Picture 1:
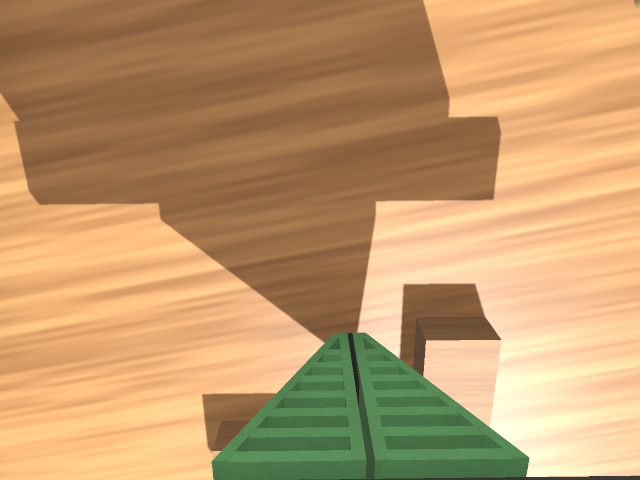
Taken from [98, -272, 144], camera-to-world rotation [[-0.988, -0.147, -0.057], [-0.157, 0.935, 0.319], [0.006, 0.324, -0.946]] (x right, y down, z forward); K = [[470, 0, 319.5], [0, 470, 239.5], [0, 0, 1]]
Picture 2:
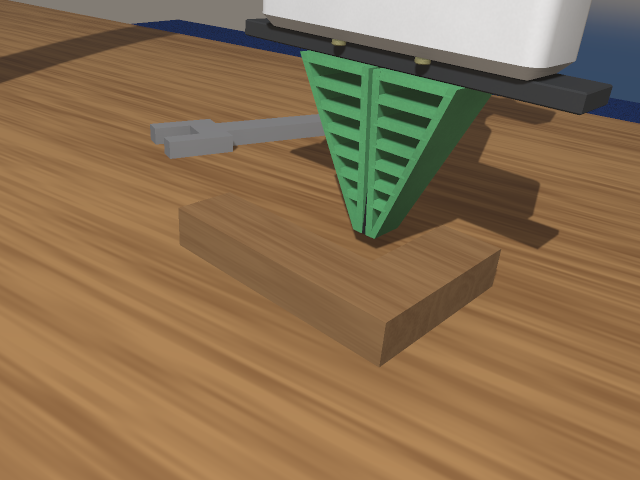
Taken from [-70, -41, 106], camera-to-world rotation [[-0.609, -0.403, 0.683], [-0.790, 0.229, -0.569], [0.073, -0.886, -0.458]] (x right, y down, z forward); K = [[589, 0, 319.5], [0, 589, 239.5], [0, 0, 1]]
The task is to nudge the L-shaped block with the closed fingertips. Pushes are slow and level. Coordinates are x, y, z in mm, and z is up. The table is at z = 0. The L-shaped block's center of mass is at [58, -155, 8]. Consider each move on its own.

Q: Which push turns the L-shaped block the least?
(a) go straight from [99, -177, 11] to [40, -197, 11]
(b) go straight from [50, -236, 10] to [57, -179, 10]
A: (b)

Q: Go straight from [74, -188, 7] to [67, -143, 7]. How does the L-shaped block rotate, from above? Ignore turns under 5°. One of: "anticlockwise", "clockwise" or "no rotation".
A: anticlockwise

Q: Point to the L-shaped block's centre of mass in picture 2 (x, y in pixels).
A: [336, 268]

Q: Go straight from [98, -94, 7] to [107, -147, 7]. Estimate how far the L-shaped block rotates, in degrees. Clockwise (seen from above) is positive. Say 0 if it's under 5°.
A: 24

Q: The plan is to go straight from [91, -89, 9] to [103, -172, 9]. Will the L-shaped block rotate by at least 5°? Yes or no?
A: Yes

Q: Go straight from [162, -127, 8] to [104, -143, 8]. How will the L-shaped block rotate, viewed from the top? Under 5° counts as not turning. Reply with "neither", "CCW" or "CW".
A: neither

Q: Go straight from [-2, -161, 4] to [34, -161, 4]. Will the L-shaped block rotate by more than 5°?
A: No.

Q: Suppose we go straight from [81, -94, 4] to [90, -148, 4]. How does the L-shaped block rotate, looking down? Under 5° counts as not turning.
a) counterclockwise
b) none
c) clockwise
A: c

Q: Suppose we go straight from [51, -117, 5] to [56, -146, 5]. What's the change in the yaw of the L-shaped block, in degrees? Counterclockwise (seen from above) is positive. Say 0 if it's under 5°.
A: 0

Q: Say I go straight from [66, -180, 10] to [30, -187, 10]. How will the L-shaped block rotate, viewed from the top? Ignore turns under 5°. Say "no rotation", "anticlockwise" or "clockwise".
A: clockwise
